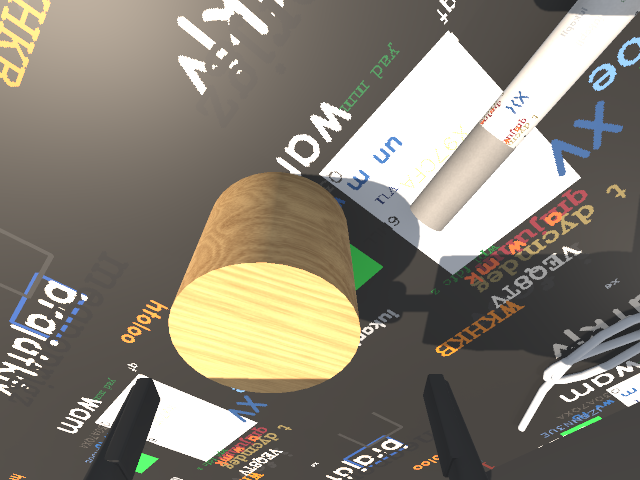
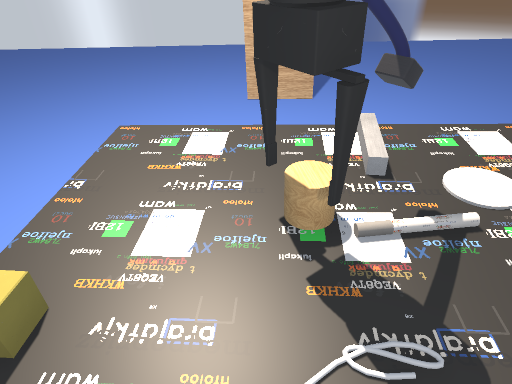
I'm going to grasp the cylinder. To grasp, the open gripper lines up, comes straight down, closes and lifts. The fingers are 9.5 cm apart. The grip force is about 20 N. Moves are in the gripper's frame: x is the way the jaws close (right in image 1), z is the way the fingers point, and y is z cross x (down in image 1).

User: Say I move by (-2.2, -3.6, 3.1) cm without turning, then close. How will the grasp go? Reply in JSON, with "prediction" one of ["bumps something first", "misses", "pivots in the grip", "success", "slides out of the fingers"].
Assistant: {"prediction": "success"}

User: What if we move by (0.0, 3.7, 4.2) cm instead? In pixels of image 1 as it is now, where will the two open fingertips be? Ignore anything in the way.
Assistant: (203, 358) and (394, 355)

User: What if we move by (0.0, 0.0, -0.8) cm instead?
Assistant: (149, 408) and (430, 404)

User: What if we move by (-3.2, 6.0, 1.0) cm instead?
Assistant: (126, 448) and (332, 445)

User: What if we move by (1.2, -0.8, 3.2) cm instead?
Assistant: (206, 306) and (438, 303)
